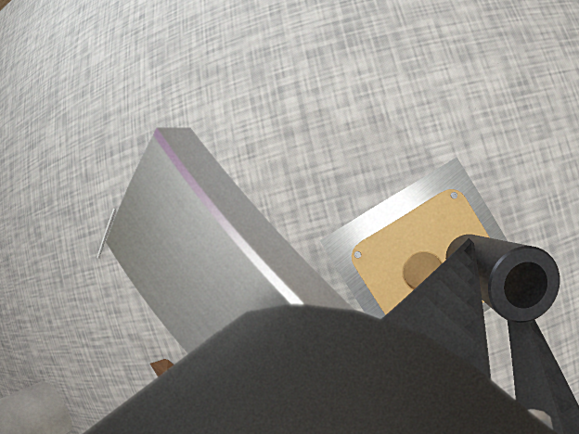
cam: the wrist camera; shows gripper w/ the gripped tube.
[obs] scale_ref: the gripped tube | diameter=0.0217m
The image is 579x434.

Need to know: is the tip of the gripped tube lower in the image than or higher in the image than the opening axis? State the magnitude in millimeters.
higher, 14 mm
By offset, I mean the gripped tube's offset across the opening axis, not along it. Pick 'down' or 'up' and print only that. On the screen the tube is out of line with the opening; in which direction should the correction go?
down
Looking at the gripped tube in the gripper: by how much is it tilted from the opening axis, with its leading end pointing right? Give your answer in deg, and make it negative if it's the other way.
0
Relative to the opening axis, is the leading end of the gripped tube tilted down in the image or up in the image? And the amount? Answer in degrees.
0°
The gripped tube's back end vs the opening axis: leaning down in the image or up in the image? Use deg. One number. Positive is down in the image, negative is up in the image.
0
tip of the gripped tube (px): (468, 257)
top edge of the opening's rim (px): (423, 252)
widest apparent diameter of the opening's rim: 41 px
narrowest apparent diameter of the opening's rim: 39 px
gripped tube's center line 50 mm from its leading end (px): (501, 273)
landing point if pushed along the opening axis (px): (451, 248)
